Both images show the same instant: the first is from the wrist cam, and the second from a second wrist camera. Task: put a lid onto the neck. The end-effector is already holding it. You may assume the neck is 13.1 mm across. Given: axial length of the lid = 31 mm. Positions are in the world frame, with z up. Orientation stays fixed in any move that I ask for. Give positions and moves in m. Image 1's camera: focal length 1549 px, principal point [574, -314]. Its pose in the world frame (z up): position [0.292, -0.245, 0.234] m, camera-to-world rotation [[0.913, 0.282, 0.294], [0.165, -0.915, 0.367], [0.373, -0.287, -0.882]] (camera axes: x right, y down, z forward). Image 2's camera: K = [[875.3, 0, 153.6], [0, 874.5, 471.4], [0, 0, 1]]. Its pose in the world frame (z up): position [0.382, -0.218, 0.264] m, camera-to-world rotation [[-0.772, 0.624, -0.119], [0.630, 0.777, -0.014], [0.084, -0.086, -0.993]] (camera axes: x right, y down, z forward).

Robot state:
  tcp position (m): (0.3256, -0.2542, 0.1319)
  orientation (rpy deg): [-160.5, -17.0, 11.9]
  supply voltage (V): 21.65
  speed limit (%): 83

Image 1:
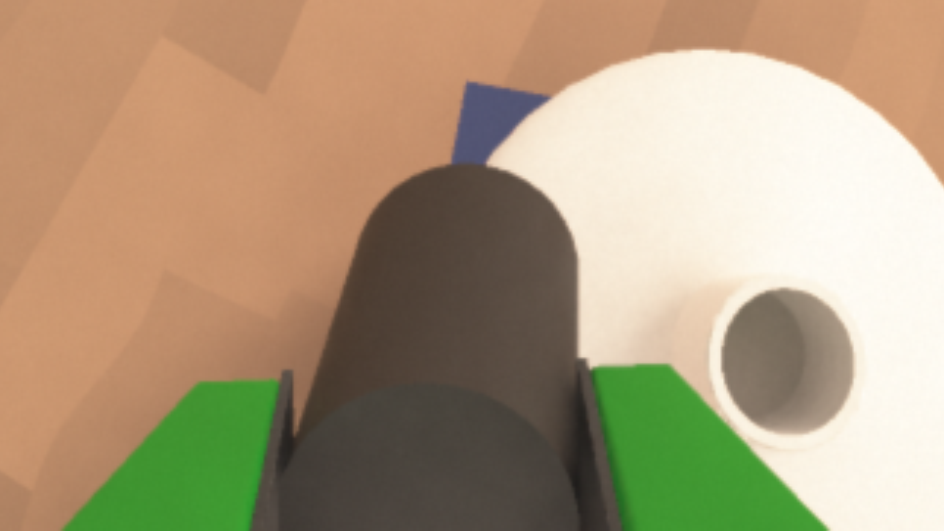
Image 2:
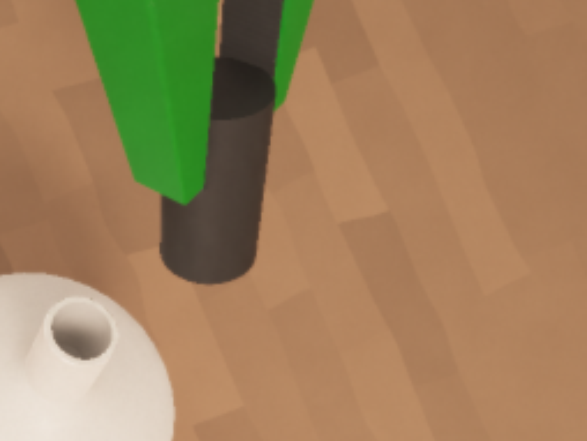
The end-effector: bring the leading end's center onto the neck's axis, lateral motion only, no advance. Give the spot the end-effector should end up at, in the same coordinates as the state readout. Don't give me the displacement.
(0.3507, -0.2565, 0.1397)
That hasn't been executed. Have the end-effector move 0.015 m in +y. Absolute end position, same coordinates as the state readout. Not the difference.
(0.3256, -0.2392, 0.1319)
